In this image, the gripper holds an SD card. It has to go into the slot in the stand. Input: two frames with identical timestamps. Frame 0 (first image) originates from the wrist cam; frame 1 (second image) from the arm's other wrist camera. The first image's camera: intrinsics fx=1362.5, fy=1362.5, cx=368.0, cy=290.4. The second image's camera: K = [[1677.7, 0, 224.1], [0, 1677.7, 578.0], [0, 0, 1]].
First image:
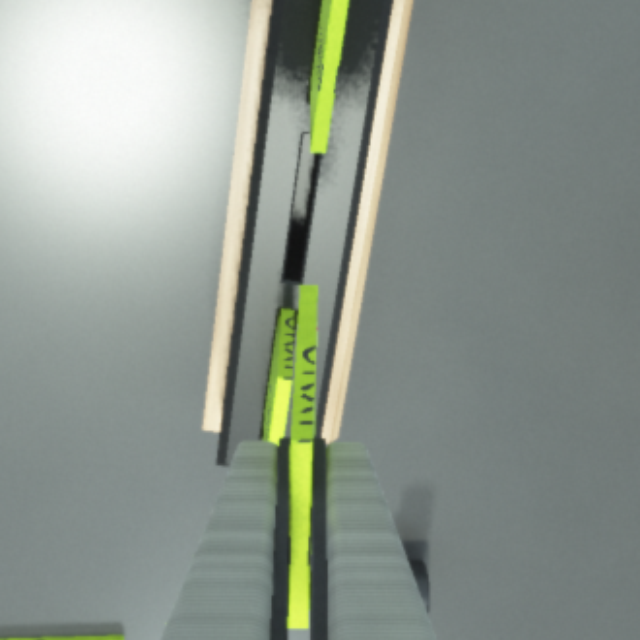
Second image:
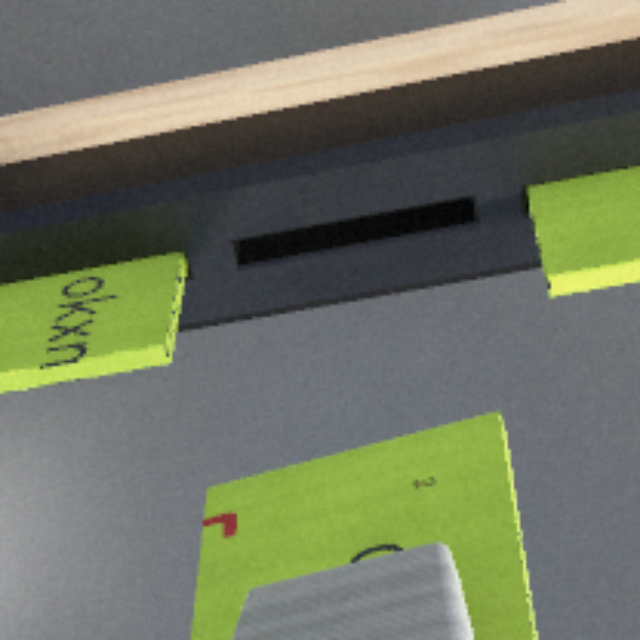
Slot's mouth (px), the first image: (302, 210)
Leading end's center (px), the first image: (307, 371)
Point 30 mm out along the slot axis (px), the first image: (299, 309)
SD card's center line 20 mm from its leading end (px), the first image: (302, 468)
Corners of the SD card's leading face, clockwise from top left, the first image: (300, 284), (317, 284), (314, 452), (297, 451)
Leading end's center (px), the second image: (353, 459)
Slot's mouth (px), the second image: (353, 233)
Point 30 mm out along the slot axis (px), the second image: (355, 379)
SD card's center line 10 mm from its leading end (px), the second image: (355, 532)
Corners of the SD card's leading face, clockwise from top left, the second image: (207, 486), (499, 409), (505, 431), (216, 507)
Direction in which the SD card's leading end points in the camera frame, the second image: [0.05, -0.60, 0.80]
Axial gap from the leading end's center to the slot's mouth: 45 mm
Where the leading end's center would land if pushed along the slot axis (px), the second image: (350, 224)
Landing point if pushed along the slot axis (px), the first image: (309, 211)
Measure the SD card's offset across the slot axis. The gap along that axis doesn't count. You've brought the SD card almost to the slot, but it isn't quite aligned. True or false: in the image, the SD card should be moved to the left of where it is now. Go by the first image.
True
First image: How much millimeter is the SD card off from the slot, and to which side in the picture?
1 mm to the right
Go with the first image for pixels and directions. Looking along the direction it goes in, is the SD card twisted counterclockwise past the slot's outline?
Yes.
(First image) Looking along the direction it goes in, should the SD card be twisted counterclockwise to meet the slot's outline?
No.
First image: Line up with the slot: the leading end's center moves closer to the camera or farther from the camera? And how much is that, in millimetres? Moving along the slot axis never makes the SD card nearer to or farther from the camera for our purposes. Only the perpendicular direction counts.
0 mm
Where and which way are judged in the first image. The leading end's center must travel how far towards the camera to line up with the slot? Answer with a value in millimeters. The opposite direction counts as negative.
0
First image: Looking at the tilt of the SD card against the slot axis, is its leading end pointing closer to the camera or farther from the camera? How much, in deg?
0.2 degrees farther
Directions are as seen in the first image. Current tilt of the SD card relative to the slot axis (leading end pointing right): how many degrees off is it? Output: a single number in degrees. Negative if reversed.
1.0
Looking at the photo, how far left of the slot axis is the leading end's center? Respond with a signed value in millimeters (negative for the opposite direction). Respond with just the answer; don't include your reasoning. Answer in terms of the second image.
0
